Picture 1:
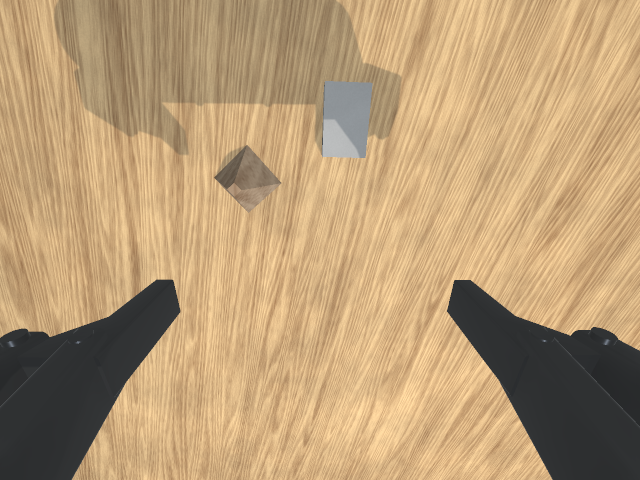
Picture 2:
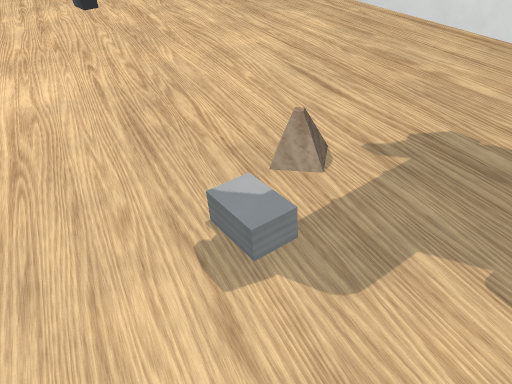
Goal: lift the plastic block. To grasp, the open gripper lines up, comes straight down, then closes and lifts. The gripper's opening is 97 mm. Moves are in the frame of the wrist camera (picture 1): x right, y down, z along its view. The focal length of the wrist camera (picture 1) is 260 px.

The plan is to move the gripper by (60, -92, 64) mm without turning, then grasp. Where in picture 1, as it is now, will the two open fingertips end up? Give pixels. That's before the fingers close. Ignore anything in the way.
(336, 120) and (495, 122)

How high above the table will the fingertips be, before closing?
9 mm

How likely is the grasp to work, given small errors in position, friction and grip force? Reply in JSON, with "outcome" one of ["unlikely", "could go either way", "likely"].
{"outcome": "unlikely"}

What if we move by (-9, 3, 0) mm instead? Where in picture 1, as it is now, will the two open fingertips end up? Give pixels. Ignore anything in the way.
(150, 303) and (424, 303)

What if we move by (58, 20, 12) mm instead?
(340, 339) and (579, 338)
